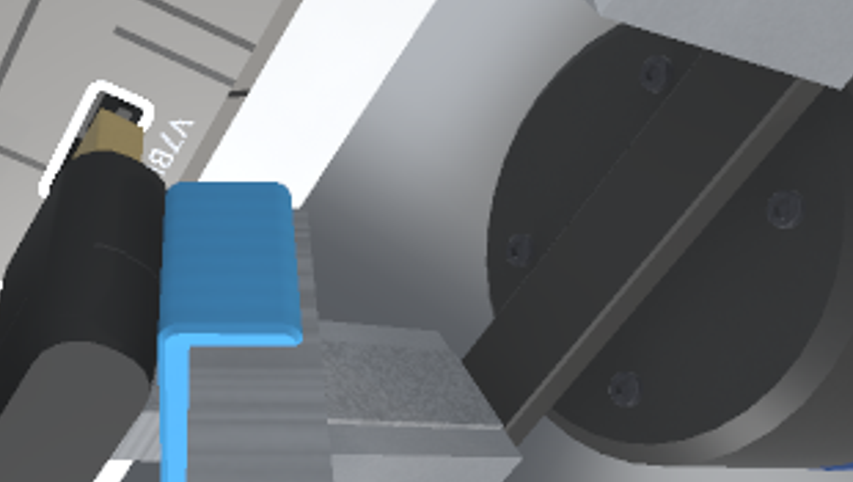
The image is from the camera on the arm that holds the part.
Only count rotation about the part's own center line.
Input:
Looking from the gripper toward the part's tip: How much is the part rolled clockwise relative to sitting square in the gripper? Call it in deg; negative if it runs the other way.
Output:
28.7
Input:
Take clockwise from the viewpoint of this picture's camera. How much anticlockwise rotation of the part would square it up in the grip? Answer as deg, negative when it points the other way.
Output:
28.7
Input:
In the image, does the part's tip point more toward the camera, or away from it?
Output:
Away
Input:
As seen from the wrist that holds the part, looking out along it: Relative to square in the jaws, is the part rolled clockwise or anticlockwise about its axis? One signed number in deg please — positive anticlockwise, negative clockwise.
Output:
-28.7
